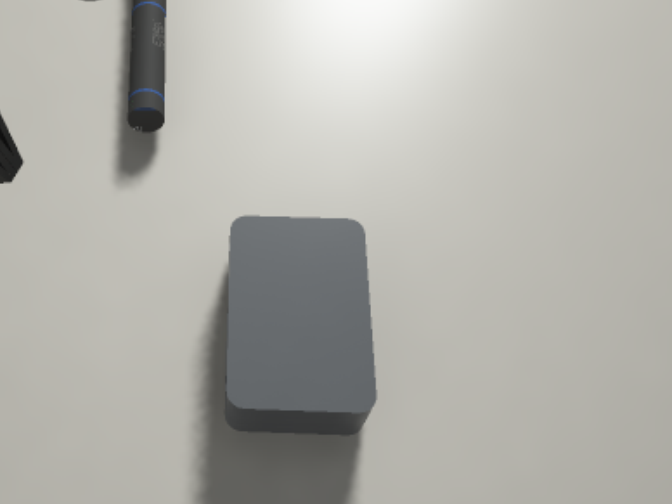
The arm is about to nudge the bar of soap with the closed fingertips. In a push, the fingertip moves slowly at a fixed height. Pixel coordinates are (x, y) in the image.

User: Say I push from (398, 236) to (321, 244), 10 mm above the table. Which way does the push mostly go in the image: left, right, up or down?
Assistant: left

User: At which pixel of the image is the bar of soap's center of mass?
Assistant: (295, 322)

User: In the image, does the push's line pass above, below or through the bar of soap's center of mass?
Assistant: Above it

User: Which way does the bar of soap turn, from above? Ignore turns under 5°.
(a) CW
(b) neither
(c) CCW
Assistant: c
